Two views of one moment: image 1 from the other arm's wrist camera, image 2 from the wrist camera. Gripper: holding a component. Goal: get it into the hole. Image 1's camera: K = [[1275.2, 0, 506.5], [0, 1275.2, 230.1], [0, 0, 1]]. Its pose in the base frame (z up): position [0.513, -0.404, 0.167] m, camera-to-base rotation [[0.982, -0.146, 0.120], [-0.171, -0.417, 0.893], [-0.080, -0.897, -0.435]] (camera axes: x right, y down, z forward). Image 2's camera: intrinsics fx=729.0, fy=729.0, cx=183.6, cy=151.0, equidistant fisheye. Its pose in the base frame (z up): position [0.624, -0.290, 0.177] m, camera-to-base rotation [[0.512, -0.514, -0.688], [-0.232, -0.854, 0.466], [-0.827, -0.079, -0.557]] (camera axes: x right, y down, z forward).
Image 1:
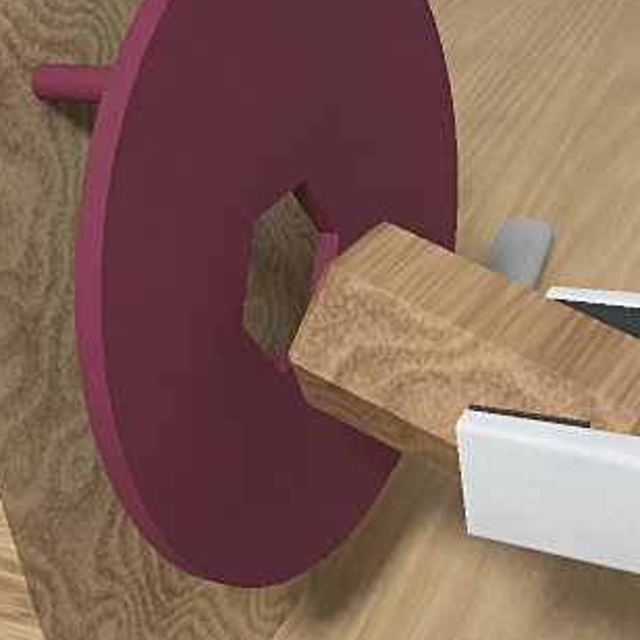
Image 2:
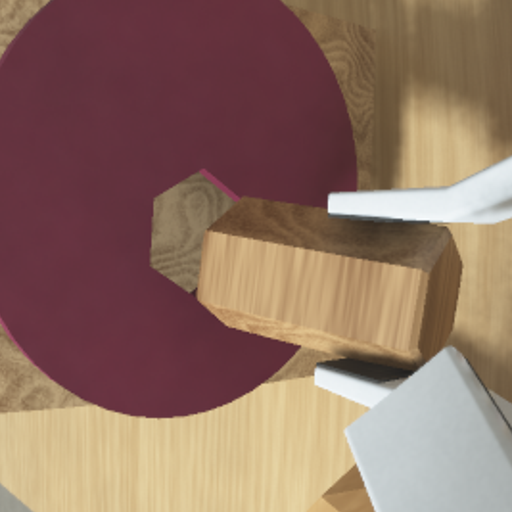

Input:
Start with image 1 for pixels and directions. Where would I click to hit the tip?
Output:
[339, 308]
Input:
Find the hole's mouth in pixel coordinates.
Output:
[293, 276]
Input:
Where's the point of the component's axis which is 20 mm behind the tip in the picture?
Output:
[459, 368]
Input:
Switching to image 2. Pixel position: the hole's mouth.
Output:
[199, 233]
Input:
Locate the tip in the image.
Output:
[230, 261]
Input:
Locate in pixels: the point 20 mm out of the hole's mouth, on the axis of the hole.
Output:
[256, 241]
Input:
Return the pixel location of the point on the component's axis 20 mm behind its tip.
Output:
[311, 277]
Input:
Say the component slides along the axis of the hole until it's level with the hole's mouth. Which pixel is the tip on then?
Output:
[203, 255]
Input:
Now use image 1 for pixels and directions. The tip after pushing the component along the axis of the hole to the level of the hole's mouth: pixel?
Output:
[277, 301]
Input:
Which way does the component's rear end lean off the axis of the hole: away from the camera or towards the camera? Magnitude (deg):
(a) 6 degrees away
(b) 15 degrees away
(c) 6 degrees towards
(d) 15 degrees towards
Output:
a
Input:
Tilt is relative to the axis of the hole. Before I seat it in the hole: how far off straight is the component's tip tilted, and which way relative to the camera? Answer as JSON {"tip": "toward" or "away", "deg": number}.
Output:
{"tip": "toward", "deg": 6}
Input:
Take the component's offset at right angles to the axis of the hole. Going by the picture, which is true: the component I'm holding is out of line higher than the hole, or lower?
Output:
lower
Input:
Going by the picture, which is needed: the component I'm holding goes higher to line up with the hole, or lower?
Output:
higher
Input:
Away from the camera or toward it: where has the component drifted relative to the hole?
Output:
Toward it
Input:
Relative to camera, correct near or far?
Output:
Far
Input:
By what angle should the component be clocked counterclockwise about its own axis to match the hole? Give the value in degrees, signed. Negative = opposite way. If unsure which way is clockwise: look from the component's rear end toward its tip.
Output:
0
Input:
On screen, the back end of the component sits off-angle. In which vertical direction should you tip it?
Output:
Up
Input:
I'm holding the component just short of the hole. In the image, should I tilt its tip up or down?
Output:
Down
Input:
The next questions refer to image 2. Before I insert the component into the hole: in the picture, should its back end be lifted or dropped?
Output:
Lifted
